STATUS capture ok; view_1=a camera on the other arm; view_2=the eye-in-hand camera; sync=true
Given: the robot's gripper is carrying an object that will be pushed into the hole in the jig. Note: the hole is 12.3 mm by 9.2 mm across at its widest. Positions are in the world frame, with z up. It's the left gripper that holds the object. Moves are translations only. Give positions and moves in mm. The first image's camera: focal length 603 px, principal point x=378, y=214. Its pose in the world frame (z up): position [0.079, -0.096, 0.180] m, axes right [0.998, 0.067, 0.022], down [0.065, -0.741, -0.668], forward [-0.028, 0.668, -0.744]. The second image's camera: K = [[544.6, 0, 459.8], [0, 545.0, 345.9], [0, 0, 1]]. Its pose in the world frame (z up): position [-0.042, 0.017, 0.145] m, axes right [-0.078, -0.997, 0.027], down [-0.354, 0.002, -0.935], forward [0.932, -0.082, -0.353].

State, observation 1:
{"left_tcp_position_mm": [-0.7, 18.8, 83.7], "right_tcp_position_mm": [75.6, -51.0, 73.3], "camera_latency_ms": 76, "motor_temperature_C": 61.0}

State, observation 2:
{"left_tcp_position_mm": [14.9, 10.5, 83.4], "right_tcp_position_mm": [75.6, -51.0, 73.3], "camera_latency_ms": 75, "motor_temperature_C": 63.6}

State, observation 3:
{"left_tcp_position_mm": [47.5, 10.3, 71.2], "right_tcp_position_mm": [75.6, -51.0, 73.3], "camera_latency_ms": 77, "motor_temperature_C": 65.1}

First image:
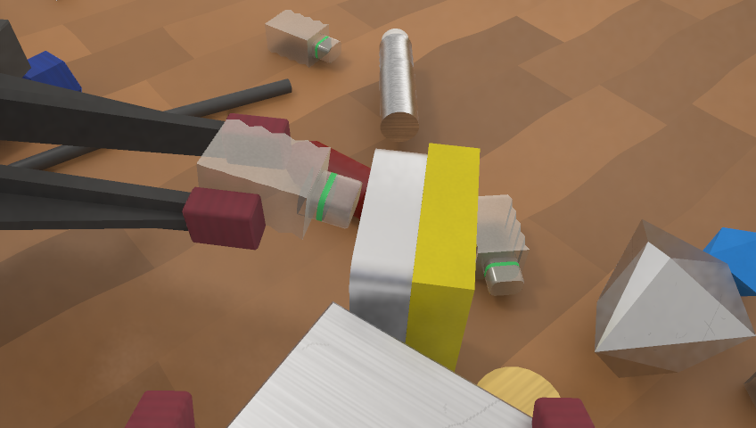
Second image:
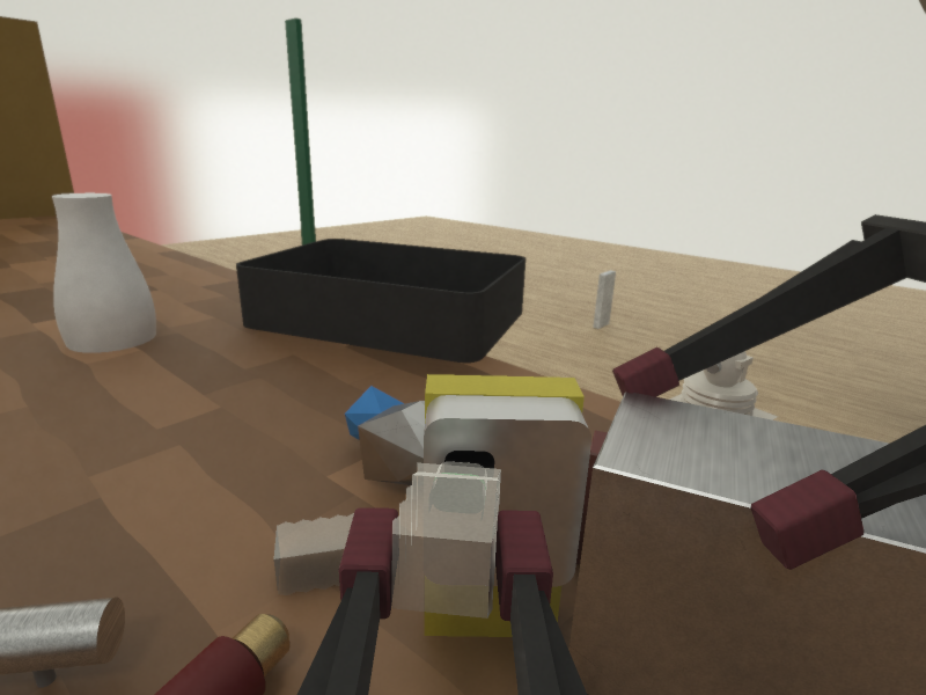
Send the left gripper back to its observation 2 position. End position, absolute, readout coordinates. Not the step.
[14.9, 10.5, 83.4]
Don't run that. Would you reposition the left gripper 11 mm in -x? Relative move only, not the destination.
[-11.0, 0.0, 0.0]
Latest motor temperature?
65.1 C
